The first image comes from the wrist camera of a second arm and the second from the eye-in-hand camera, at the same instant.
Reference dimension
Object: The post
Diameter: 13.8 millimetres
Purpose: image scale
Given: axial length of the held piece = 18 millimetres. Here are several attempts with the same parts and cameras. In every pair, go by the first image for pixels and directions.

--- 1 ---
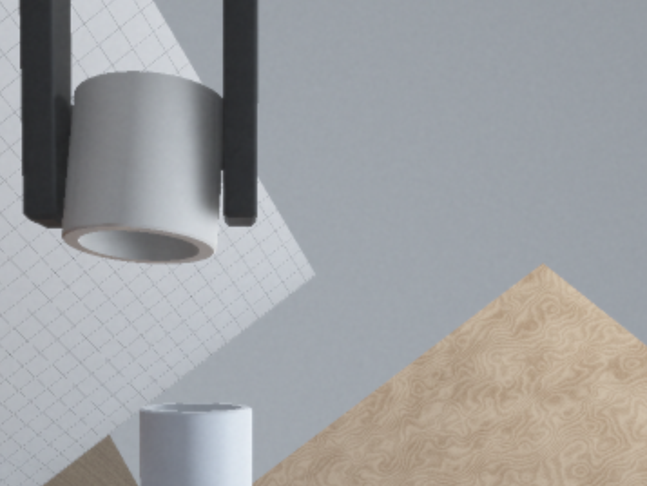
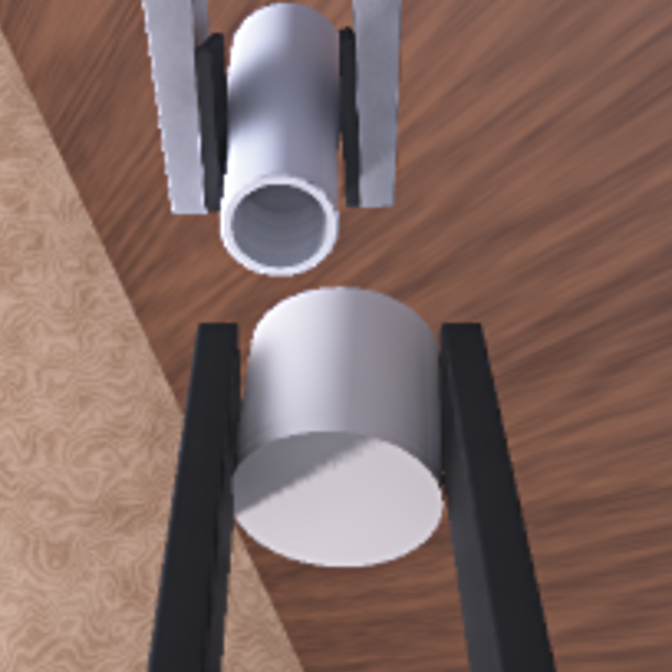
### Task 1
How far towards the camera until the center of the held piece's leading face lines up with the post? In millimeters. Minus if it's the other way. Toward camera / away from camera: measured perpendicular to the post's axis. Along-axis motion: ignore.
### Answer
4.2

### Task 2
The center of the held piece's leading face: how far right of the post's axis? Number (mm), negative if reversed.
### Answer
-6.9
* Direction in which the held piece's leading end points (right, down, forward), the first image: [-0.07, 0.99, -0.08]
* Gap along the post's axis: 19.8 mm

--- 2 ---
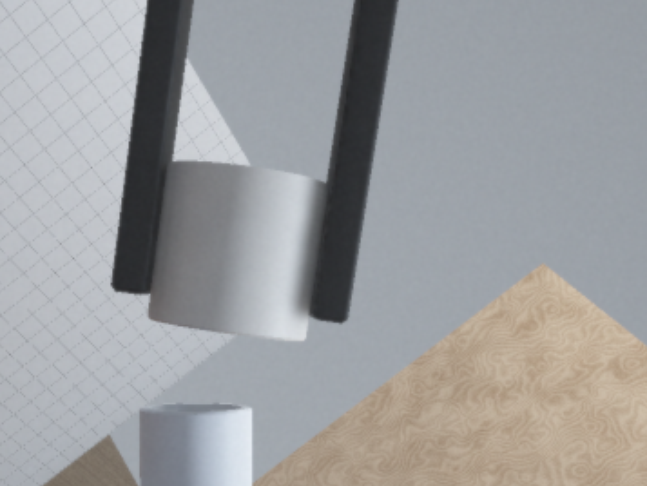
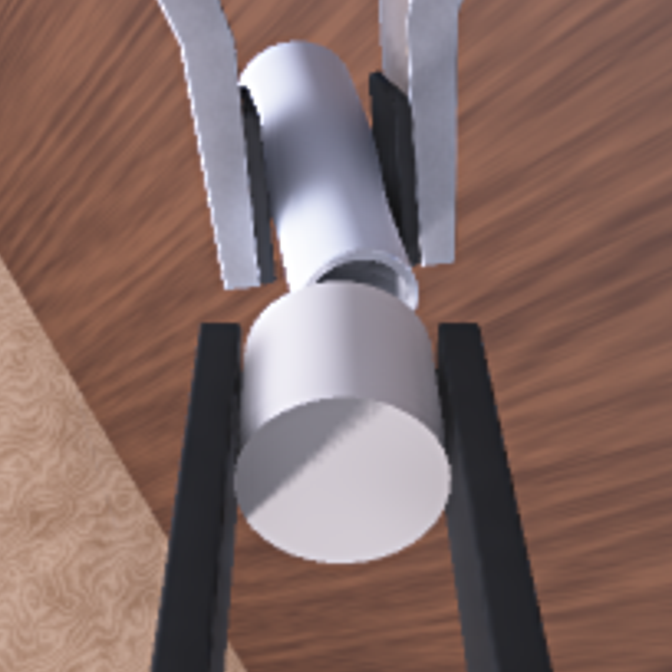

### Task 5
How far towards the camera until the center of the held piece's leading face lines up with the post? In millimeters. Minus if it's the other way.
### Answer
-0.2

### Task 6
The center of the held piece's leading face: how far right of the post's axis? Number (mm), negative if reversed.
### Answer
3.7
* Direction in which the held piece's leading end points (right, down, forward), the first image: [-0.14, 0.98, 0.12]
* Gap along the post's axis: 9.5 mm

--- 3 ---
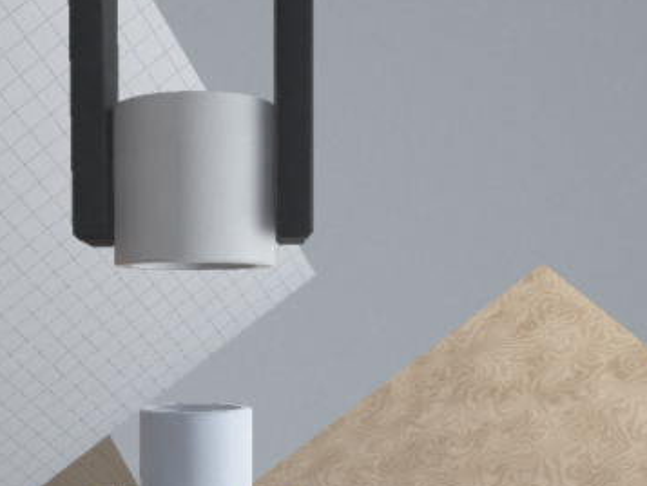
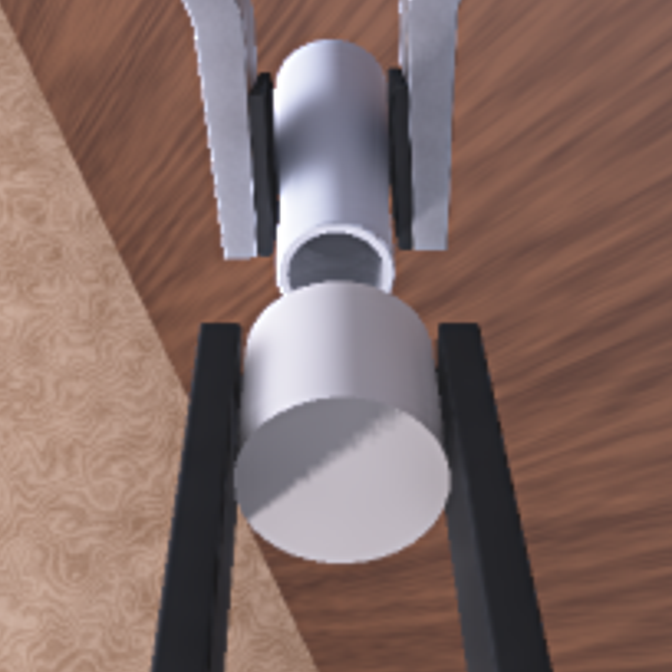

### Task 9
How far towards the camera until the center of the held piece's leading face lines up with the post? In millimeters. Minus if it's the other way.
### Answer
-0.6

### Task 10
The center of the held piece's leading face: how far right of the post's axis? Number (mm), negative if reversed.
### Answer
-0.1
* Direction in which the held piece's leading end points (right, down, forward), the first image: [0.00, 1.00, 0.08]
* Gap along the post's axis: 17.1 mm

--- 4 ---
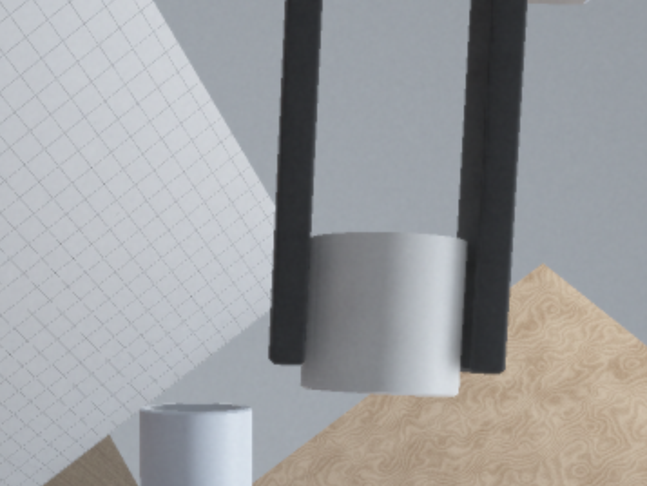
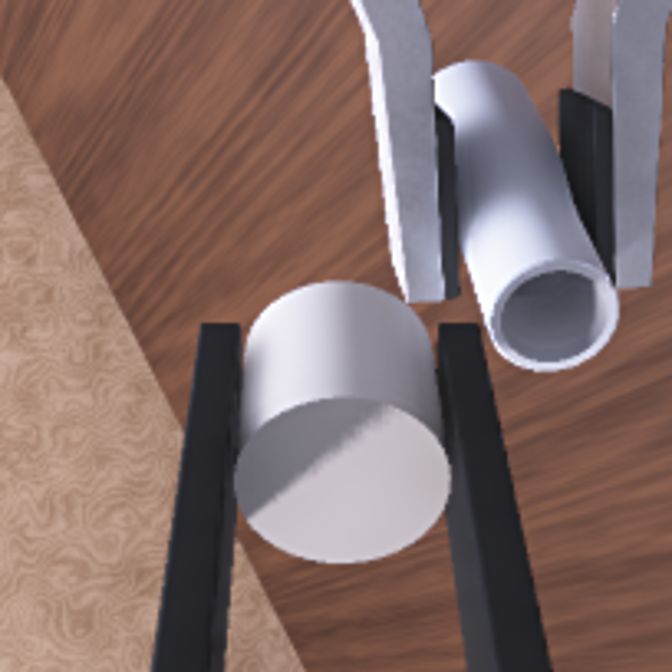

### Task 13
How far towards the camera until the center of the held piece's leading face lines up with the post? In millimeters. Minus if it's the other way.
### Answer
4.2

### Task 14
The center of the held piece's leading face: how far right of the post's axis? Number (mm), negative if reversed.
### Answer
22.4
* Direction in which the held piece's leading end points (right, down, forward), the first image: [-0.04, 1.00, 0.05]
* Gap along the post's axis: 1.7 mm

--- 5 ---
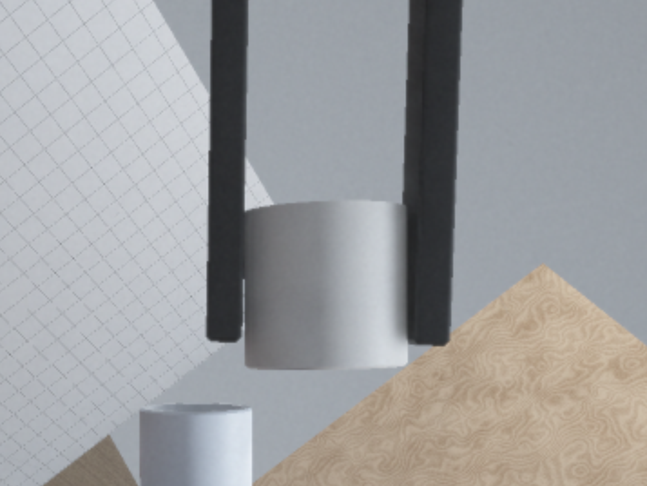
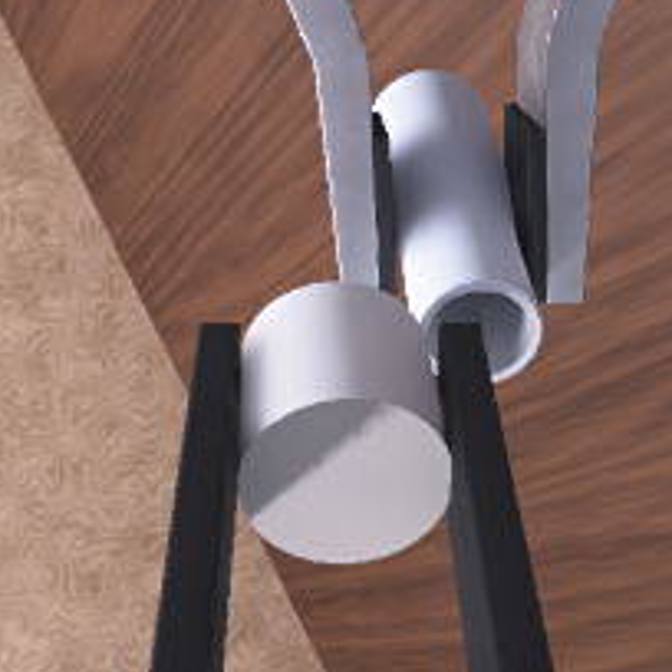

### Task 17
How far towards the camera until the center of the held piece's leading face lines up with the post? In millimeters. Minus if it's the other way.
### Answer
-0.6

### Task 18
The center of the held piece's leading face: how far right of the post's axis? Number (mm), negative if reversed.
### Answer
15.7
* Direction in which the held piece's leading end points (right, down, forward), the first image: [0.02, 1.00, 0.07]
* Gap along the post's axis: 5.0 mm
